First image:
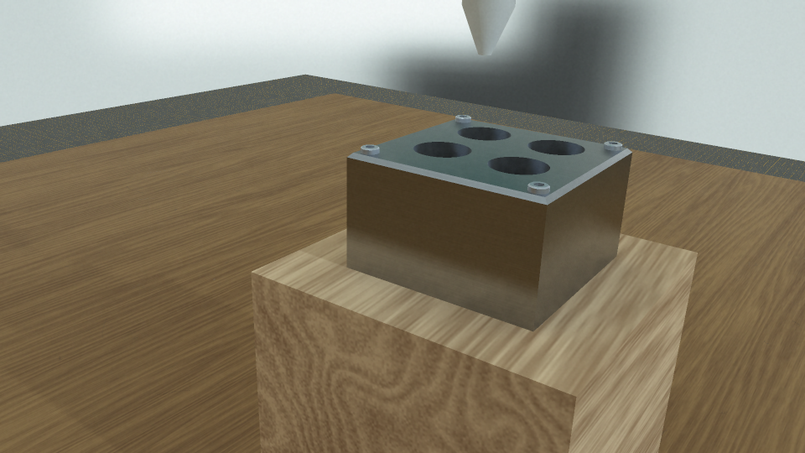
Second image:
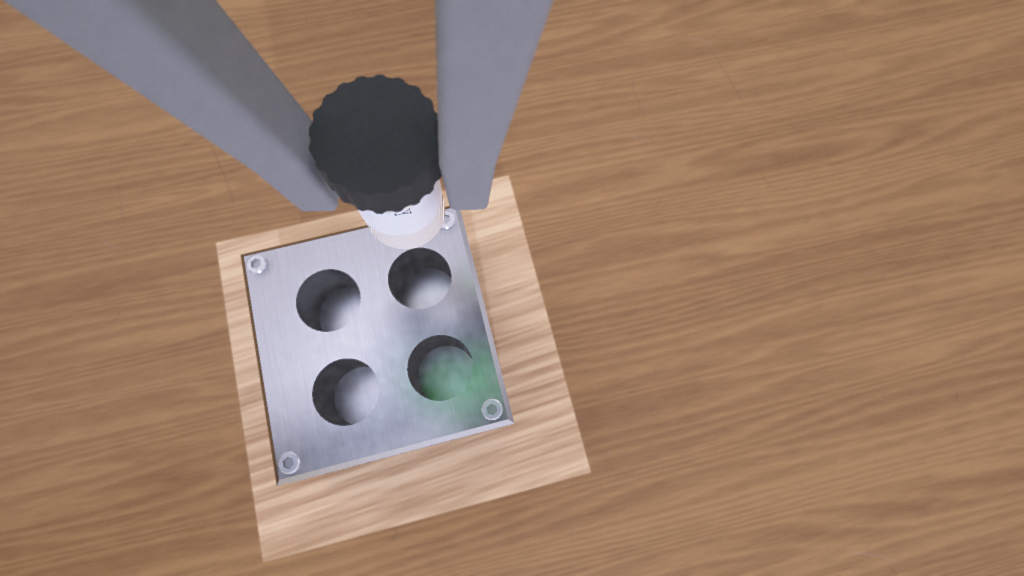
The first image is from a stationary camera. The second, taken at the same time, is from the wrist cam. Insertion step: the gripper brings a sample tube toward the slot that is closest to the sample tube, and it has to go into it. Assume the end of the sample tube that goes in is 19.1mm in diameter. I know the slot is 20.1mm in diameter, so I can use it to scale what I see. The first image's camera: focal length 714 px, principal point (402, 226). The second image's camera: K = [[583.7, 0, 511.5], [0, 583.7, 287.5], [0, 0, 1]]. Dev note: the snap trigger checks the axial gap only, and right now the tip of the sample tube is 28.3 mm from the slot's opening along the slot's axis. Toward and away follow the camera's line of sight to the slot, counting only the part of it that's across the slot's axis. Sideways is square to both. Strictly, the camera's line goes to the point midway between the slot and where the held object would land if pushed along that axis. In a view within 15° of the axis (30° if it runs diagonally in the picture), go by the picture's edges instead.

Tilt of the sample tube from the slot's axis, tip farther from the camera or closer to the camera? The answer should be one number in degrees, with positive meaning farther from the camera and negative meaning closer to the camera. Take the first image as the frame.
-1
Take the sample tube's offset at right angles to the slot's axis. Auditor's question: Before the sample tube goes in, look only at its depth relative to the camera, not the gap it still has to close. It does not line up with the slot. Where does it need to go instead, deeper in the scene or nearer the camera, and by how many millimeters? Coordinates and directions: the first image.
Nearer the camera, 4.8 mm
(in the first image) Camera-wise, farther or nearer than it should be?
Farther
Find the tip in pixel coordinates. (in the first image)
(484, 54)
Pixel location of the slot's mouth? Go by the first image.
(484, 133)
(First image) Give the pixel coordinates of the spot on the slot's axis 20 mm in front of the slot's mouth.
(487, 79)
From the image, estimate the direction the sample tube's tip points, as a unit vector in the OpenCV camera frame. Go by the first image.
[-0.04, 0.93, 0.36]
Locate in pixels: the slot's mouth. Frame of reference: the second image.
(419, 277)
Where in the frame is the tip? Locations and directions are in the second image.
(414, 234)
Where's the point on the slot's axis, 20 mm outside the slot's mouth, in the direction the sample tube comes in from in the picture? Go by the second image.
(410, 259)
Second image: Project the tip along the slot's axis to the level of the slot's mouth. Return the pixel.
(427, 263)
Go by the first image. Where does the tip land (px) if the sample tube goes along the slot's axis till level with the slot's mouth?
(479, 130)
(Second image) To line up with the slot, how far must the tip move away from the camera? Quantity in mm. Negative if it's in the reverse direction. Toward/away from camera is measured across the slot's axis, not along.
-3.1
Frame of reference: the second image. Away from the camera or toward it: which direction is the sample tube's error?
Away from the camera.
